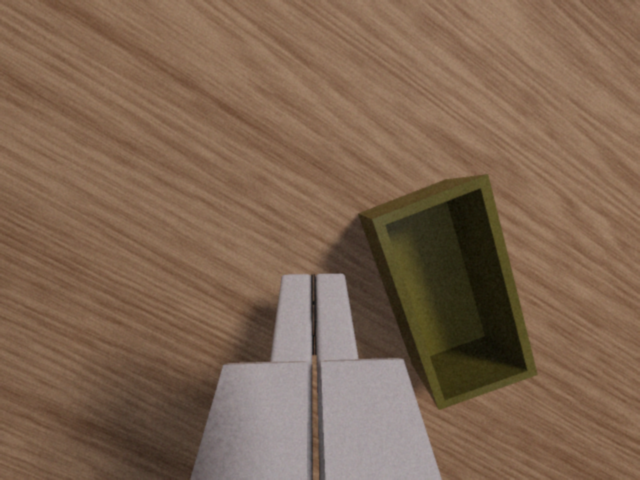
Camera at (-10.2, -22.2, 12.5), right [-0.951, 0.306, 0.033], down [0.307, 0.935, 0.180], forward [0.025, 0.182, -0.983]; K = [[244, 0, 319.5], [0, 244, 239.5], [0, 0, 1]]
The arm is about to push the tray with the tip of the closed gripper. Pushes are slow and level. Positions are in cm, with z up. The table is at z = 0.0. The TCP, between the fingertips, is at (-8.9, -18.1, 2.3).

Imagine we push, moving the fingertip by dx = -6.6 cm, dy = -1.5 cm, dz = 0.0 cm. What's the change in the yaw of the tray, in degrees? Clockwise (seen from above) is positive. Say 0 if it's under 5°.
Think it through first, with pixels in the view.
The push goes from (313, 292) to (449, 215).
In the view, it goes mostly right.
The center of mass is at (438, 286). Projected to the push's height, it's at (450, 295).
The push's line passes above the center of mass.
Pushing right, above the center of mass, turns it clockwise.
Answer: 44
